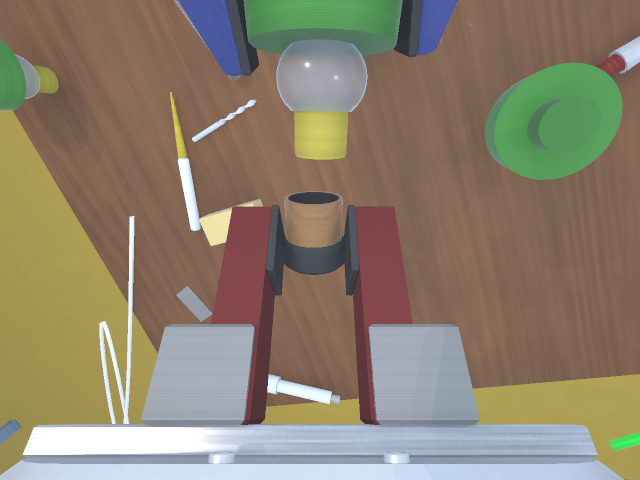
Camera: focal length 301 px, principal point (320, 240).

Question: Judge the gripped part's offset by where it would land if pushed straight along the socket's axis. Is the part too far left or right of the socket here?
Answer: right
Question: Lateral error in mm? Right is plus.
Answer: 2.3 mm
